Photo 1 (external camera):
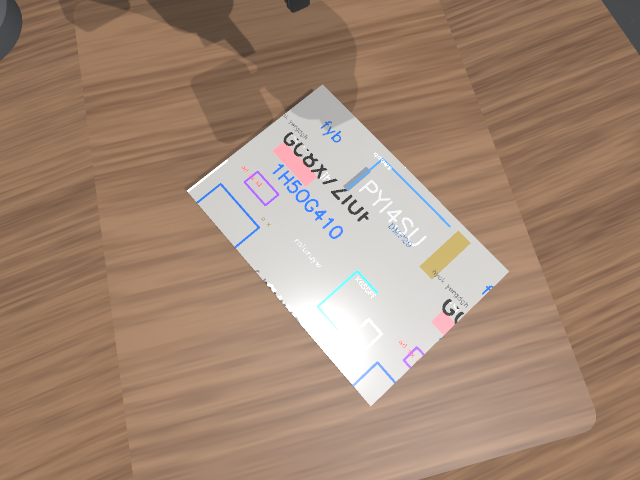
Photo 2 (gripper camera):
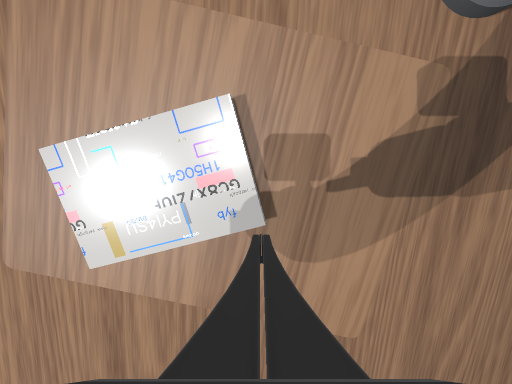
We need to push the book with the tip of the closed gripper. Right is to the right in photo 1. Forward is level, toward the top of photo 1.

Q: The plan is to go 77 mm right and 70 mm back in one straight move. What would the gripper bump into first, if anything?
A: Nothing
